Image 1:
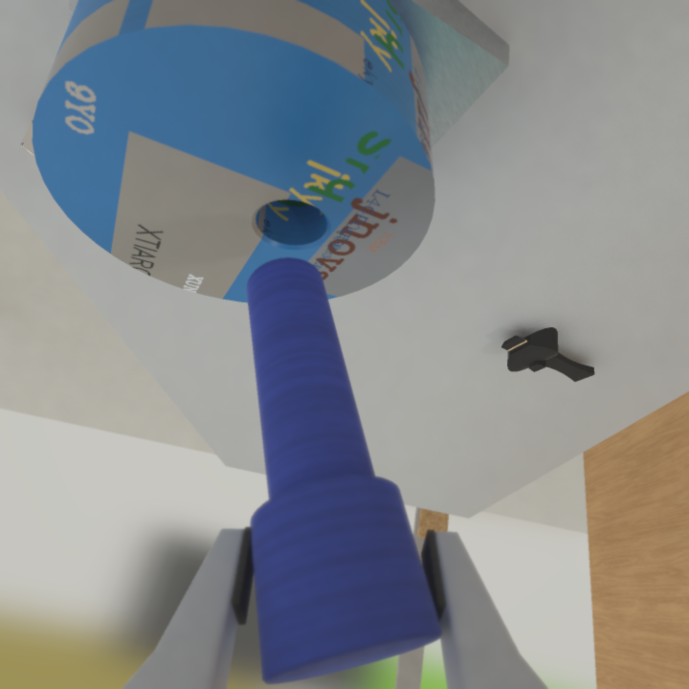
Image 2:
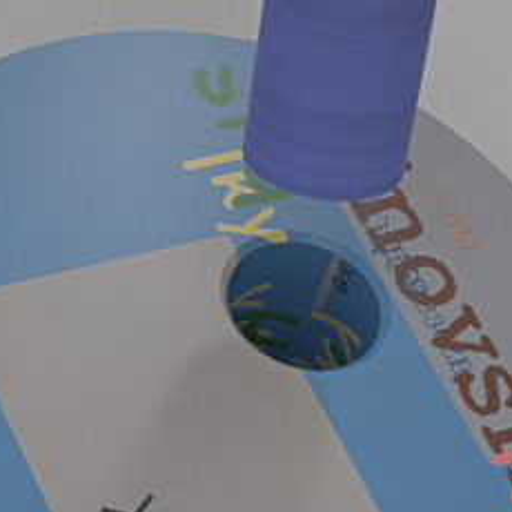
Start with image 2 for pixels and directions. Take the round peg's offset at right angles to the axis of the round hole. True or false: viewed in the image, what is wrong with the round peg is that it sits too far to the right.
False
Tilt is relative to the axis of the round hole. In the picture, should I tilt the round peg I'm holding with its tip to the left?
Yes
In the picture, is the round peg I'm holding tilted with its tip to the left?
No
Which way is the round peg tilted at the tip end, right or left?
Right
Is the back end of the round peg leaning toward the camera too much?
No
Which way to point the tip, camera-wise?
Away from the camera.
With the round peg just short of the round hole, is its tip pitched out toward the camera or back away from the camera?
Out toward the camera
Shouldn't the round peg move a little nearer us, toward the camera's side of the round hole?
Yes
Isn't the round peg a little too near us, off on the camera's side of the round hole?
No
